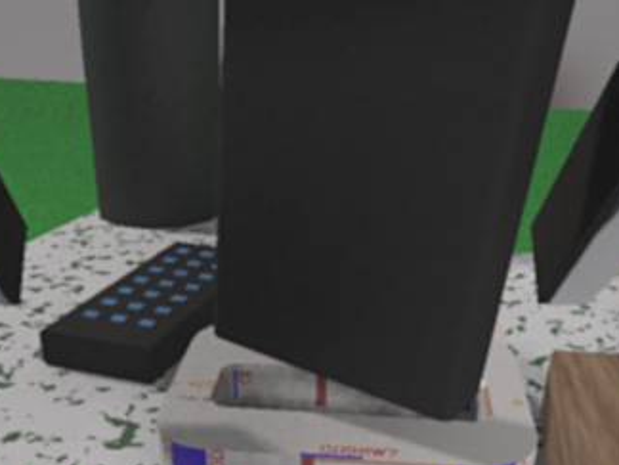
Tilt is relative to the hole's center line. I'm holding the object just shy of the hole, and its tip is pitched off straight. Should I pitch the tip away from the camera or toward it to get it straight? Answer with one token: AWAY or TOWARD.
TOWARD

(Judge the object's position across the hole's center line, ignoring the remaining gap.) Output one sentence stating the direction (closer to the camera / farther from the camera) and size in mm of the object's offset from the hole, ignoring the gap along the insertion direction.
The object is 3.0 mm closer to the camera.

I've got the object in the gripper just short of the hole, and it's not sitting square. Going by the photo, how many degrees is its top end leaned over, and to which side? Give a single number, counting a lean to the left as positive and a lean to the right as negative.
-4°

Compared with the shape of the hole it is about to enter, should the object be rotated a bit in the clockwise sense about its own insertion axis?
No

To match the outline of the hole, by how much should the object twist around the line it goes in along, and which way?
Anticlockwise, 26°.

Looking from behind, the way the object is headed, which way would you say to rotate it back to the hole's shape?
Counterclockwise.

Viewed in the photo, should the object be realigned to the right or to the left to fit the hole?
Right
